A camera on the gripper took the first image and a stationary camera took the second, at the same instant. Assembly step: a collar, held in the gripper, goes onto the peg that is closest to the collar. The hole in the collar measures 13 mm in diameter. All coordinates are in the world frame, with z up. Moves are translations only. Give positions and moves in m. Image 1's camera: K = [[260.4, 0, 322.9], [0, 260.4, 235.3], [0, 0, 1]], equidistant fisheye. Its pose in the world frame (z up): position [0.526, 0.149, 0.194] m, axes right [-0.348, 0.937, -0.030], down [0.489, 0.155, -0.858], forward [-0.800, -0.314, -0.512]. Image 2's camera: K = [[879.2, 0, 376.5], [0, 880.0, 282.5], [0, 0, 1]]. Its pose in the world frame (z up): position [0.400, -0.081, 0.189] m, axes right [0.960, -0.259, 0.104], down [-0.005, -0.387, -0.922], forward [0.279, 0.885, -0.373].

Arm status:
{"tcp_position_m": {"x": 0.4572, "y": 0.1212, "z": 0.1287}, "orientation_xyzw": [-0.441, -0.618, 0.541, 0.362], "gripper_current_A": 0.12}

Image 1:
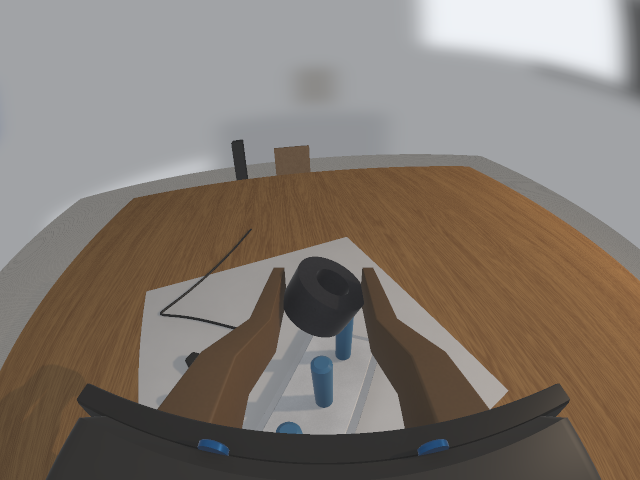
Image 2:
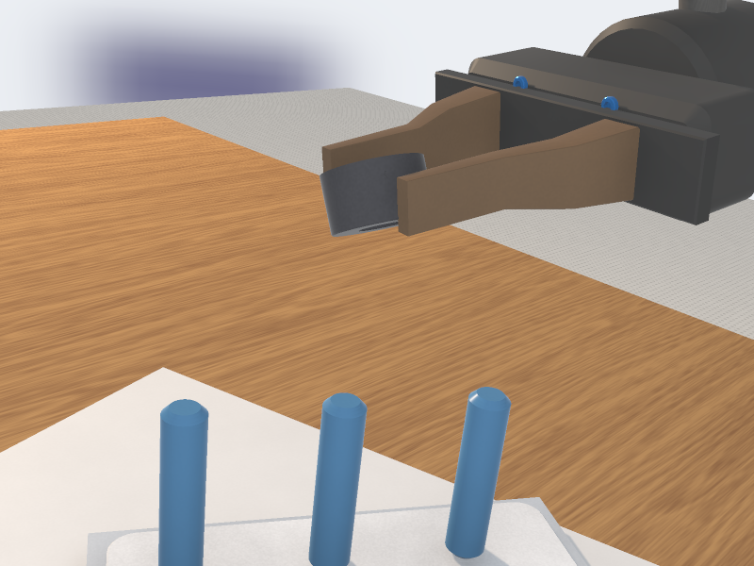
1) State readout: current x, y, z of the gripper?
{"x": 0.4572, "y": 0.1212, "z": 0.1287}
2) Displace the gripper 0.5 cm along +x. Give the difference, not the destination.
{"x": 0.0050, "y": 0.0000, "z": 0.0000}
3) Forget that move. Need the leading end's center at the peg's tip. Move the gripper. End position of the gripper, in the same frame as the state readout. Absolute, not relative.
{"x": 0.4516, "y": 0.1200, "z": 0.0795}
